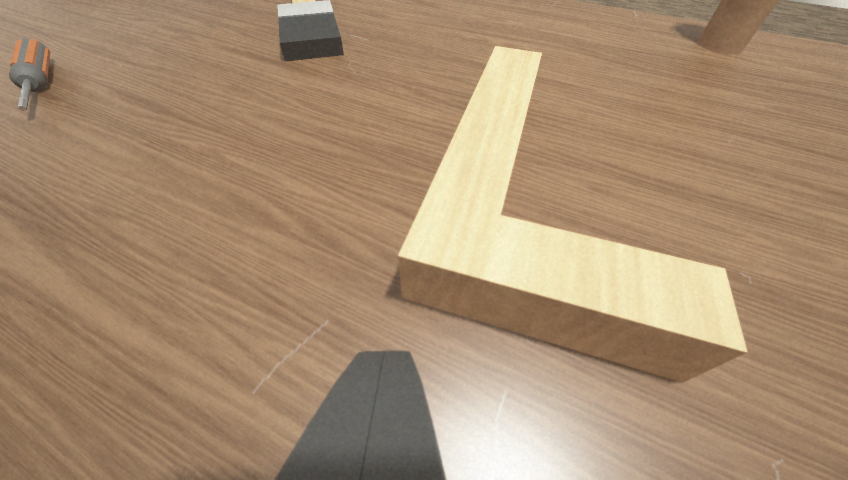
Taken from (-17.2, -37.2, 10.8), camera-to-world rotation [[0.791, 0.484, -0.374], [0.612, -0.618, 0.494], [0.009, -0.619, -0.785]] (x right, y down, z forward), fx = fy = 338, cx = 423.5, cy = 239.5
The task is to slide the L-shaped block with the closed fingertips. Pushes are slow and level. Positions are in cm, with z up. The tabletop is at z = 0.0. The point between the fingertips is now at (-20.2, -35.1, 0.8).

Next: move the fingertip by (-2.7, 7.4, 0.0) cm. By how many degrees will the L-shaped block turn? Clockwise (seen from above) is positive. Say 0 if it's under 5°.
15

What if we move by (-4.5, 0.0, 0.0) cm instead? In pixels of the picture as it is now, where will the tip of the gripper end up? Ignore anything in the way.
(287, 276)

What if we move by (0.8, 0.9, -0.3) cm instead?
(426, 352)
